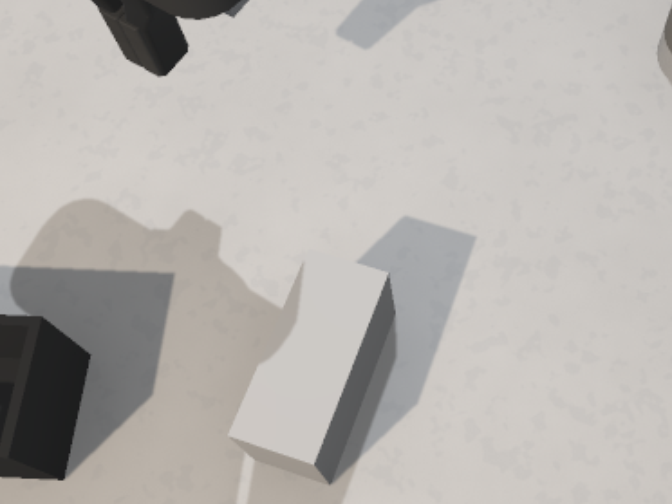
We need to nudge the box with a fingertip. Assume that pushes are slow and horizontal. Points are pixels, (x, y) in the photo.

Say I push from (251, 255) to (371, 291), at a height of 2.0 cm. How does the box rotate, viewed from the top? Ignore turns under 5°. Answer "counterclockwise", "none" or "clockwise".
clockwise
